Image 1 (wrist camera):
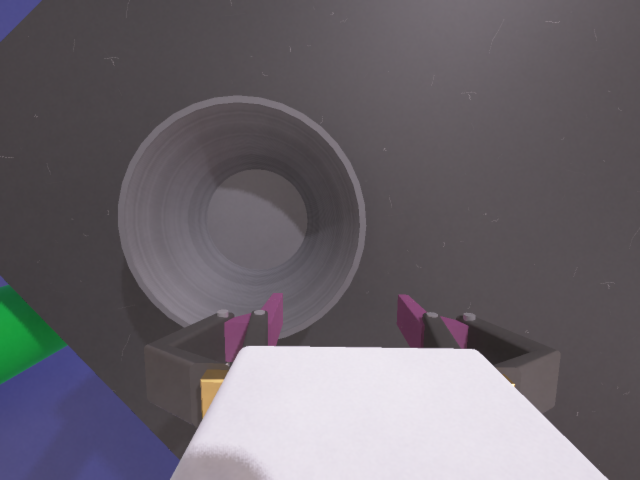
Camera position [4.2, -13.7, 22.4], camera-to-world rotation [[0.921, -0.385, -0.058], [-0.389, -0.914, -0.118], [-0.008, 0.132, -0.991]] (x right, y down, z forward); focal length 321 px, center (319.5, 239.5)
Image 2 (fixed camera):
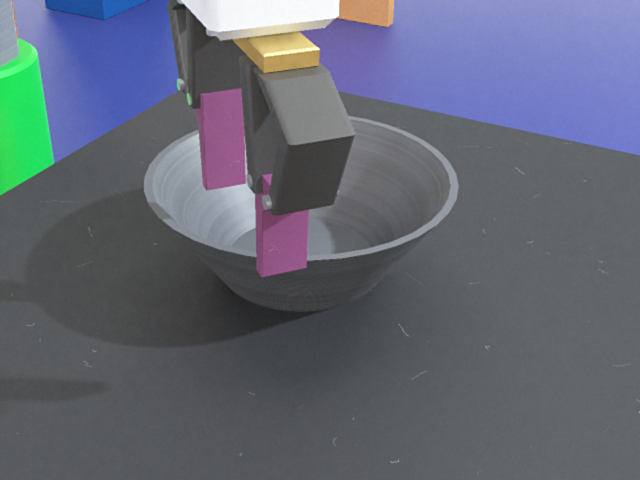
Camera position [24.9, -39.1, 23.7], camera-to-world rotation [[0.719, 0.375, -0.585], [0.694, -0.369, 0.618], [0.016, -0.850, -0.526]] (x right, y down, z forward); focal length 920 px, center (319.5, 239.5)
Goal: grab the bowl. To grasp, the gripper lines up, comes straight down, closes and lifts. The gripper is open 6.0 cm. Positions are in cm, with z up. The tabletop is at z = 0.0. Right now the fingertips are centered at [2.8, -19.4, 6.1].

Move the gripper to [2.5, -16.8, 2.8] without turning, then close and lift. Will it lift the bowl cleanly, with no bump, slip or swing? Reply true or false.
false

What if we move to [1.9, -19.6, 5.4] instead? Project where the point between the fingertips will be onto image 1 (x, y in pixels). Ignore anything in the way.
[325, 314]

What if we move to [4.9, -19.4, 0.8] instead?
[364, 270]

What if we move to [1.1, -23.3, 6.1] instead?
[339, 383]

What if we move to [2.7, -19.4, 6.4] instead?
[338, 311]

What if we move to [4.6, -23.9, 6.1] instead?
[403, 370]

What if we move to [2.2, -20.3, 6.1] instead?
[334, 327]

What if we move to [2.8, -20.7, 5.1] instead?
[347, 322]
